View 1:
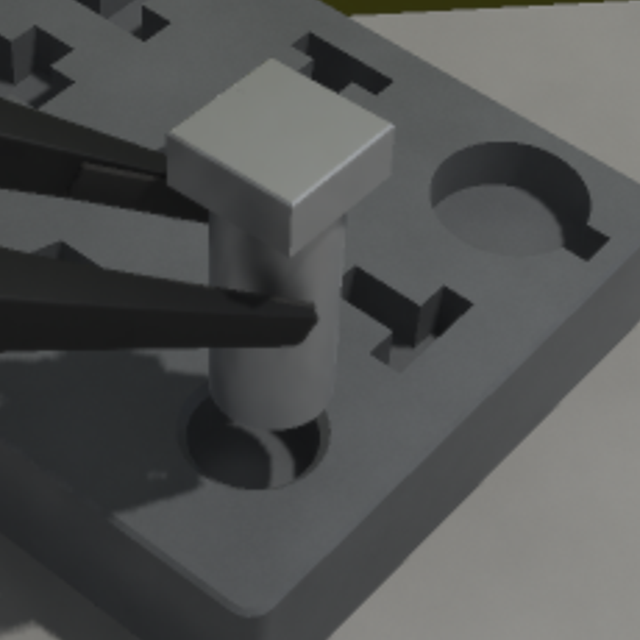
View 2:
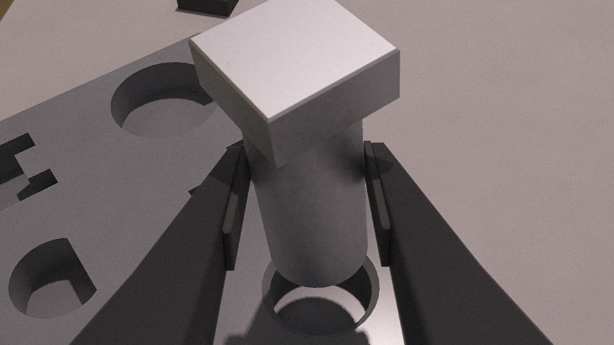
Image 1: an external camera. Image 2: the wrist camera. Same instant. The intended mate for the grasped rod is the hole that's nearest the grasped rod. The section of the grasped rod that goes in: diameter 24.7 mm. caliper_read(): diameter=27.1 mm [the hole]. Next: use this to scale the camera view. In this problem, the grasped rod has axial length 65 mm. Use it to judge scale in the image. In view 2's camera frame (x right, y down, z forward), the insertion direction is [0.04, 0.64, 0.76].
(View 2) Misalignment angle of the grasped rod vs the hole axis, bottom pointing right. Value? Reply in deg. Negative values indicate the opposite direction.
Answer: +3
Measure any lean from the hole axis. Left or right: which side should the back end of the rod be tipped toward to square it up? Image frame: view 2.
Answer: Right
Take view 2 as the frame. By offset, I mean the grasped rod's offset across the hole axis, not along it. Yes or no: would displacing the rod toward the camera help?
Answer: Yes
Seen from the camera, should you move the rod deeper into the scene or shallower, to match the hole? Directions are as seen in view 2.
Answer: Shallower
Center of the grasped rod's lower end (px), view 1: [271, 382]
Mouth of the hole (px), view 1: [253, 429]
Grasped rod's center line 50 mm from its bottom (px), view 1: [278, 192]
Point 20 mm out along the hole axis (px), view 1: [256, 365]
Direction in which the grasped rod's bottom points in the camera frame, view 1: [-0.04, 0.67, 0.74]
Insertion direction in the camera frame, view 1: [-0.05, 0.64, 0.77]
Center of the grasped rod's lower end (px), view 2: [318, 245]
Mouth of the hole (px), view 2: [320, 285]
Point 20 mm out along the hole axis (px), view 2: [318, 241]
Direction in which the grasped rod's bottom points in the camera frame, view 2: [0.09, 0.64, 0.76]
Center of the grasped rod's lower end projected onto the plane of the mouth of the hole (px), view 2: [320, 274]
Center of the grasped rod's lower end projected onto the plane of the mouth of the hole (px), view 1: [268, 426]
